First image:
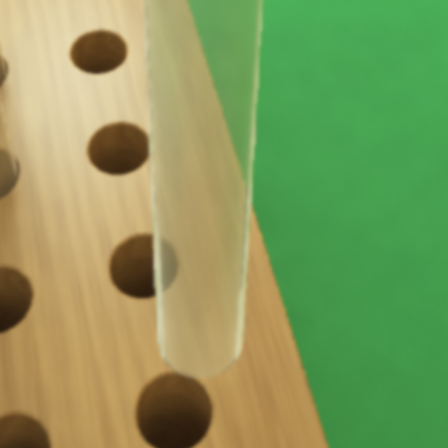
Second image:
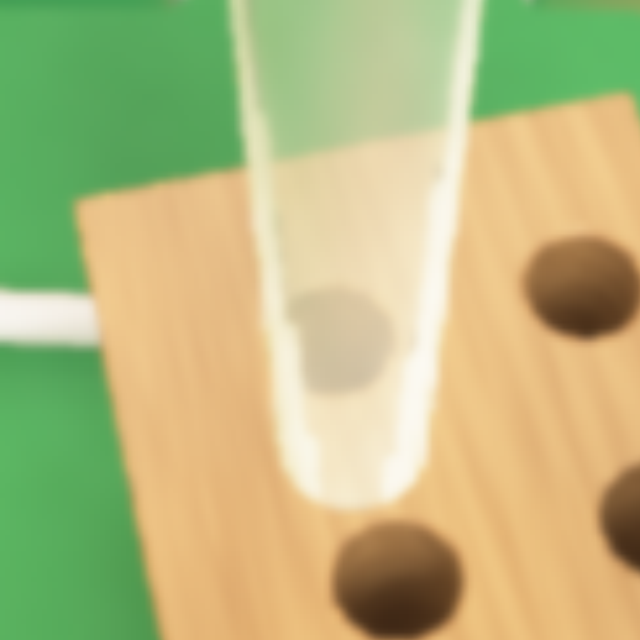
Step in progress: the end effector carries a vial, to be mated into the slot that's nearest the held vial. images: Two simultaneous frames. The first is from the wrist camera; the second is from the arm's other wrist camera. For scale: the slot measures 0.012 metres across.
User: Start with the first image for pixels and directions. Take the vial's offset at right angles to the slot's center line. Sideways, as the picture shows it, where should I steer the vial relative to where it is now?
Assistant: Further left

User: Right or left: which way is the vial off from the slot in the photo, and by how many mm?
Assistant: Right, 4.0 mm

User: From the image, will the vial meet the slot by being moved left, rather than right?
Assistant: Yes

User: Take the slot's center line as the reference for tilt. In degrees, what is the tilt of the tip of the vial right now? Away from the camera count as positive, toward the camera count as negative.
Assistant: -7°

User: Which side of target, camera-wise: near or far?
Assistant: Near.
